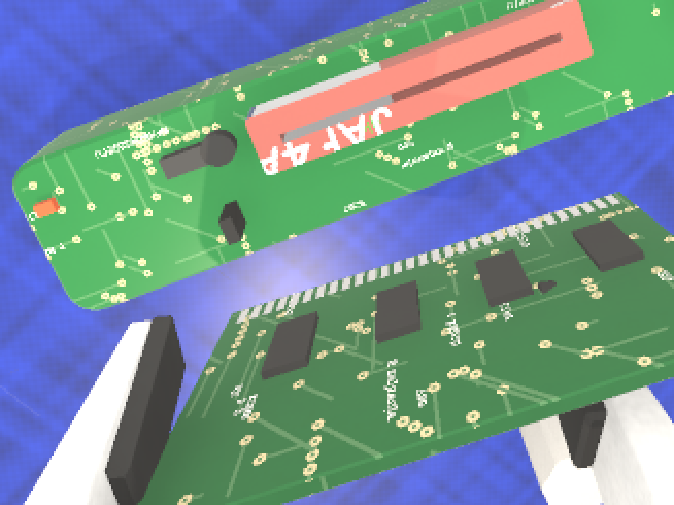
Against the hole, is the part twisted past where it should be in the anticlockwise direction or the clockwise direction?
clockwise
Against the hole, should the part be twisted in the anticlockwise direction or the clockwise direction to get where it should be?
anticlockwise
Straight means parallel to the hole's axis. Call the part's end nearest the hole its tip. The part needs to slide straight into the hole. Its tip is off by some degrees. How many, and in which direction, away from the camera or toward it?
11 degrees, away from the camera.
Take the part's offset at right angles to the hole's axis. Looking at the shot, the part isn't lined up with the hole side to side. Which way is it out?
Left
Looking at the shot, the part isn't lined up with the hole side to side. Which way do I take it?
Right
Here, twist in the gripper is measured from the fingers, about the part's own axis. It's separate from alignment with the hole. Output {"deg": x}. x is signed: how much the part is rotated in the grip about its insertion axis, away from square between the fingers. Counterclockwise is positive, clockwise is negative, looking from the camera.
{"deg": 14}
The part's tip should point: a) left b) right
a
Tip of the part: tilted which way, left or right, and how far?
2° to the right
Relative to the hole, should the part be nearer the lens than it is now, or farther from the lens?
Nearer
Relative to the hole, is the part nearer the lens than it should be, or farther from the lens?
Farther
